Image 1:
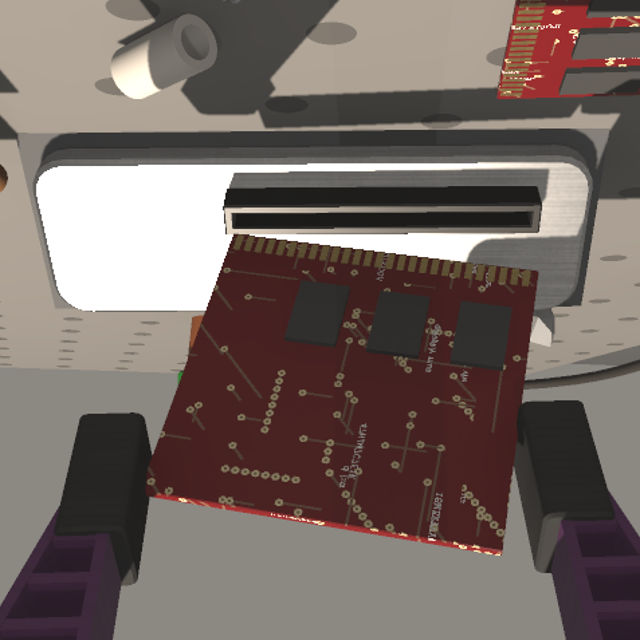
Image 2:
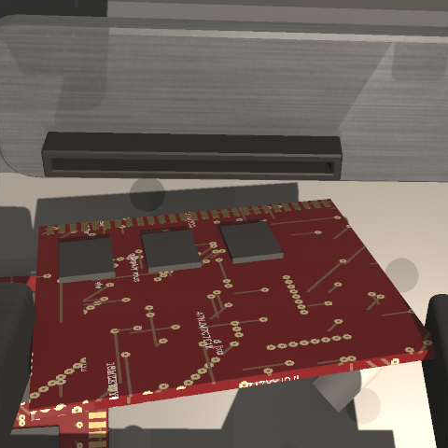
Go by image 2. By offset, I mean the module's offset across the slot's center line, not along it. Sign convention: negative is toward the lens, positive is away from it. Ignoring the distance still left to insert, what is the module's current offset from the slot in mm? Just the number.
1.3
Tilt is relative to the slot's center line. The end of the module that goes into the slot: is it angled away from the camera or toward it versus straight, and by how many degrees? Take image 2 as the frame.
Away from the camera, 16°
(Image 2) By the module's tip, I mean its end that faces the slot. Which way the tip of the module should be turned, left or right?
It should be turned to the right.
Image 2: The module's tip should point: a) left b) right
b
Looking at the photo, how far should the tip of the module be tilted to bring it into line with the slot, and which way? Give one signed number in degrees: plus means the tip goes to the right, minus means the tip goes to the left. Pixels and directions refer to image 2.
10°
